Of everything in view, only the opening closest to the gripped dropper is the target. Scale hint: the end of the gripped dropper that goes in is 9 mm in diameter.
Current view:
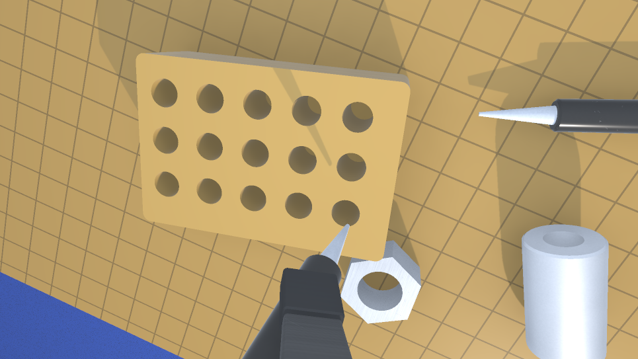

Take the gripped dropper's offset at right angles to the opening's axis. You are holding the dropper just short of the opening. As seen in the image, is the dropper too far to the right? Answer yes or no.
Yes
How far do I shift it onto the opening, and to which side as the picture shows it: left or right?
3 mm to the left
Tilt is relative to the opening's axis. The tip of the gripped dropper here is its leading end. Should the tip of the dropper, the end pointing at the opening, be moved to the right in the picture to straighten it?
No
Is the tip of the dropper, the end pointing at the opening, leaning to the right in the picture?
Yes
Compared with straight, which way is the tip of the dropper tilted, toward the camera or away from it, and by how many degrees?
Toward the camera, 9.4°
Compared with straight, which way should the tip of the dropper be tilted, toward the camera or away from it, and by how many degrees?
Away from the camera, 9.4°
